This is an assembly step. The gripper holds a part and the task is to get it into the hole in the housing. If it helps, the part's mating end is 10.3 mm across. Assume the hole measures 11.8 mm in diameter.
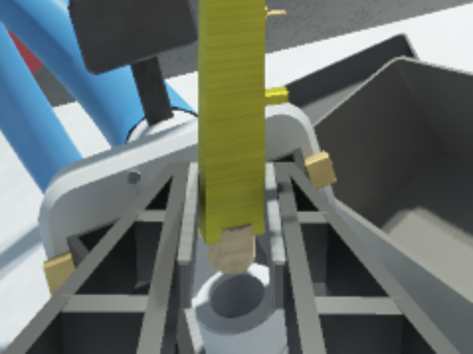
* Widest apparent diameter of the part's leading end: 45 px
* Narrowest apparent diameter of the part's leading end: 32 px
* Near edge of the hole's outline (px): (243, 315)
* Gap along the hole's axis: 4 mm
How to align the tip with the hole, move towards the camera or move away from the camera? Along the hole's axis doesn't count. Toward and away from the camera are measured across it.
Towards
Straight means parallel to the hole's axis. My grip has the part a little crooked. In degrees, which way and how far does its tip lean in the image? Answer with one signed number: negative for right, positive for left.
14°
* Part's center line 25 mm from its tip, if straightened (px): (202, 153)
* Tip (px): (231, 257)
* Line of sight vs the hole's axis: 52°
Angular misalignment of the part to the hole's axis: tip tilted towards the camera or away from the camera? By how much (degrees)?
5° away
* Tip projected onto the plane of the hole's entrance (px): (236, 275)
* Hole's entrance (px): (237, 295)
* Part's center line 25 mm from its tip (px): (231, 153)
